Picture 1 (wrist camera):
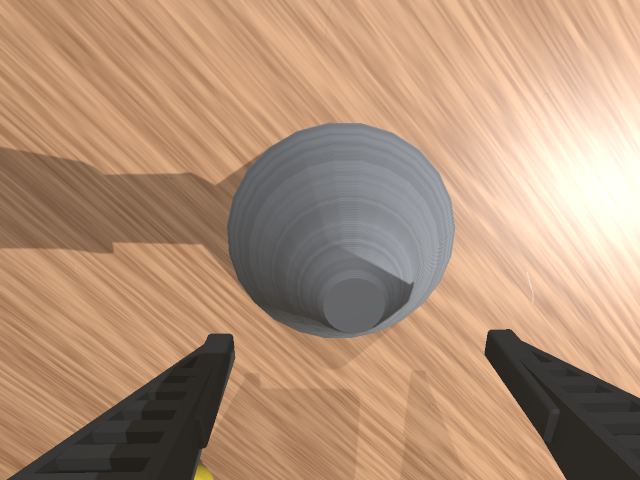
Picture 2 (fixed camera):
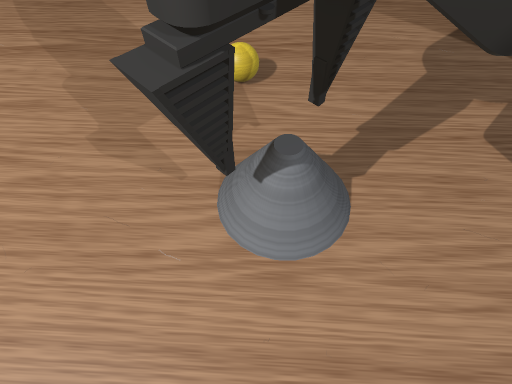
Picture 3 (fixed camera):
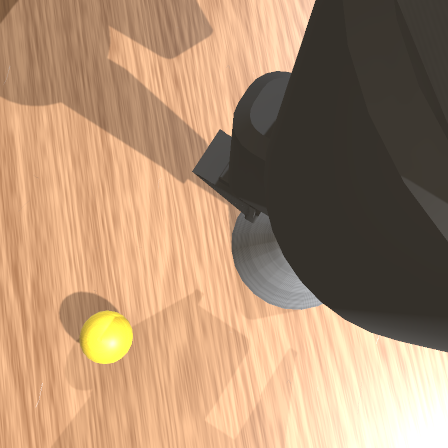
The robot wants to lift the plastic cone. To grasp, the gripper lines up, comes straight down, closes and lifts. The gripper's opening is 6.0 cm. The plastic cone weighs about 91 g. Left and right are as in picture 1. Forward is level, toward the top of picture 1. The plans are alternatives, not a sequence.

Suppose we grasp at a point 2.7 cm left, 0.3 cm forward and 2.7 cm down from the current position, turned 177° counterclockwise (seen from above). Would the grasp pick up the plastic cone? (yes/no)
no

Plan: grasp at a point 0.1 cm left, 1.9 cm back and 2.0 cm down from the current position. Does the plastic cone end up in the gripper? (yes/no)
no

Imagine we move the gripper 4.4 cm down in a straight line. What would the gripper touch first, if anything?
The plastic cone

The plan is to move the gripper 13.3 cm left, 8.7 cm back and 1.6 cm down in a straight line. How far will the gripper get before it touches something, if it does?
All the way

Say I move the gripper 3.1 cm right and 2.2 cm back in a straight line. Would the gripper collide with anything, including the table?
No

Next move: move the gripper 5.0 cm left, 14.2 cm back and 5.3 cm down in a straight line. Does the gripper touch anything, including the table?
Yes.

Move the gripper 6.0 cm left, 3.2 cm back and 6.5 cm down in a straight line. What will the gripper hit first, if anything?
The plastic cone
